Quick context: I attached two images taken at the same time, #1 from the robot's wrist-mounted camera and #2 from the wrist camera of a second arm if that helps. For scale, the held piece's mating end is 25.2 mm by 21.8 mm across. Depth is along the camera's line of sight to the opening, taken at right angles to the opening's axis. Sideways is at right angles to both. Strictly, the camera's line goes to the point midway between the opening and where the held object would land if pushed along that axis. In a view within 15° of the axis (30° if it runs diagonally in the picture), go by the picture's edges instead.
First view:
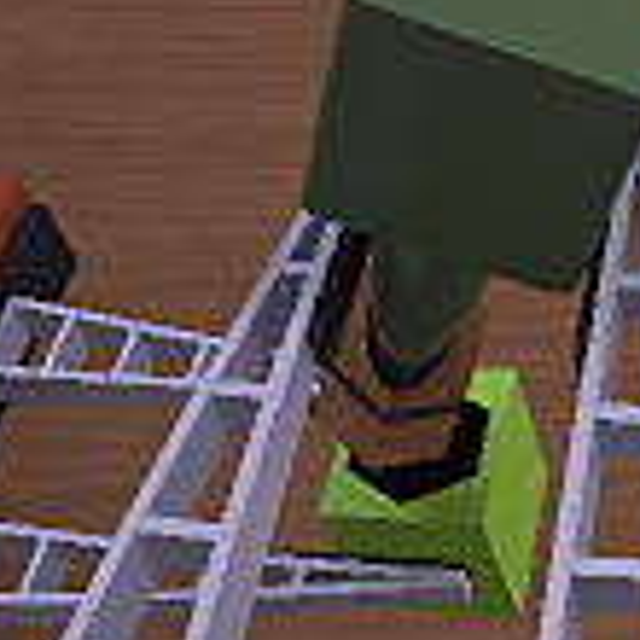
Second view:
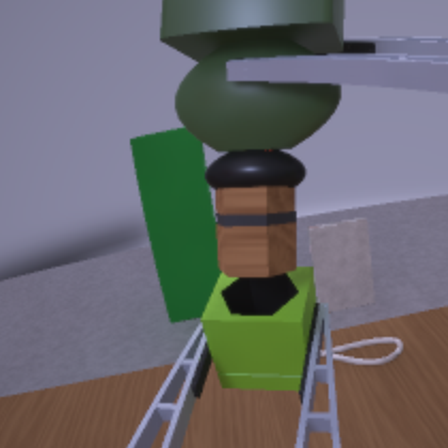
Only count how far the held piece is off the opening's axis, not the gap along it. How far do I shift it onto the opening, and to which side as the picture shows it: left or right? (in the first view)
3 mm to the right

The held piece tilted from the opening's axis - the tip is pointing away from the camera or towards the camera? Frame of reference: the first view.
away

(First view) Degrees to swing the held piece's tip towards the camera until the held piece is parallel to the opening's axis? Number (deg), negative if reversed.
14

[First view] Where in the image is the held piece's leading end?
[385, 409]

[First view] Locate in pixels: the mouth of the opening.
[418, 440]

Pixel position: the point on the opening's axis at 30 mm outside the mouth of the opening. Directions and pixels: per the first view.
[371, 324]

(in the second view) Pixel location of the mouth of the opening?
[259, 292]

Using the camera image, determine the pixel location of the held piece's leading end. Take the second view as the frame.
[257, 270]

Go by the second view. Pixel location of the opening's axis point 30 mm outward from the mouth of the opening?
[244, 210]

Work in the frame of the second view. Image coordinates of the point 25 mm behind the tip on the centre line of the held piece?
[254, 188]

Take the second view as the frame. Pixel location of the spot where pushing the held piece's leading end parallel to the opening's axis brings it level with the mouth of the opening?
[261, 297]

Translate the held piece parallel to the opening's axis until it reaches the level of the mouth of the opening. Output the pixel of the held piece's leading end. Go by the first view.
[402, 446]
